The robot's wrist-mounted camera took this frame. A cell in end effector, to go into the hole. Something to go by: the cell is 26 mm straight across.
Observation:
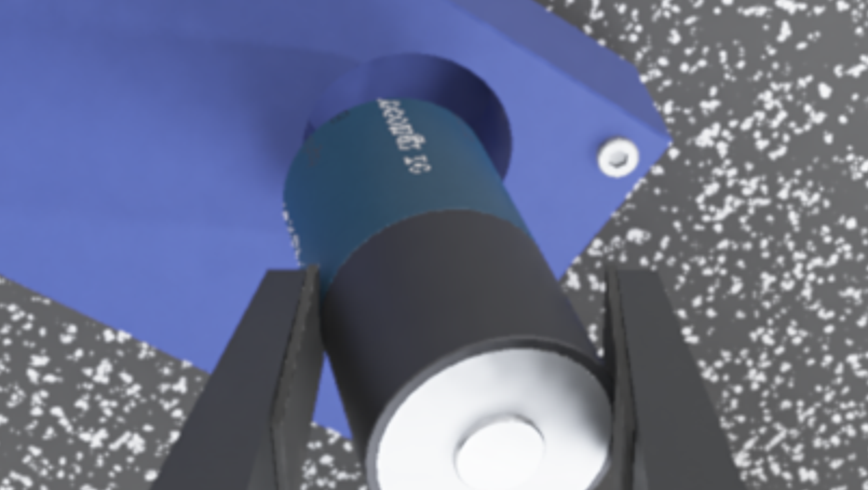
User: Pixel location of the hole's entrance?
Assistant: [408, 150]

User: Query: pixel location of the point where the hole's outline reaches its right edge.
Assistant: [512, 134]

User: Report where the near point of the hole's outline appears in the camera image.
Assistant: [393, 54]

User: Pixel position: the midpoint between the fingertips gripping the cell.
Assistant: [462, 310]

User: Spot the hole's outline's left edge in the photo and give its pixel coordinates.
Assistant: [304, 166]

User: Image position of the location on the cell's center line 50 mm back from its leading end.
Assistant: [497, 448]

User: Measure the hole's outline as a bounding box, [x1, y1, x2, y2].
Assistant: [302, 53, 512, 240]

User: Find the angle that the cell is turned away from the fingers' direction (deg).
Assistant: 17 degrees

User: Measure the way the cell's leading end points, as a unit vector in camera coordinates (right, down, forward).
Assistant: [-0.26, -0.54, 0.80]

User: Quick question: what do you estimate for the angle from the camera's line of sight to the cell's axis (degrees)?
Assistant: 32 degrees

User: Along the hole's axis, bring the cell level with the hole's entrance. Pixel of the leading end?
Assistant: [381, 153]

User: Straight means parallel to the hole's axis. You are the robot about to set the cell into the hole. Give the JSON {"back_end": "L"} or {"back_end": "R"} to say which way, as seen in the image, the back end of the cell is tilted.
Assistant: {"back_end": "R"}

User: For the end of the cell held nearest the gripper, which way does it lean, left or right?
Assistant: right

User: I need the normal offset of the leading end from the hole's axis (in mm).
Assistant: 3 mm
